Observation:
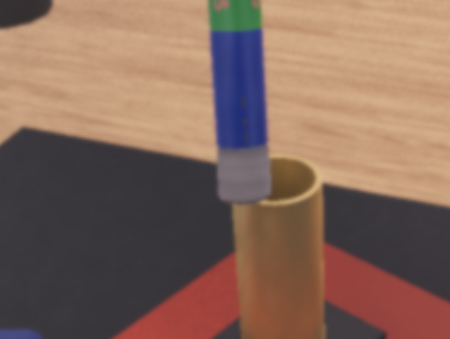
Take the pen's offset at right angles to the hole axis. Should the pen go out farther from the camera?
Yes
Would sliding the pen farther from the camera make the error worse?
No
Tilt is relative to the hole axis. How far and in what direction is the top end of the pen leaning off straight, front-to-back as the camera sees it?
18° away from the camera
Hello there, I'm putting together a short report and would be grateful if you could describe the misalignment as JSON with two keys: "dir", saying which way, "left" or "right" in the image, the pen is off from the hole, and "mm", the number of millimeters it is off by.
{"dir": "left", "mm": 6.5}
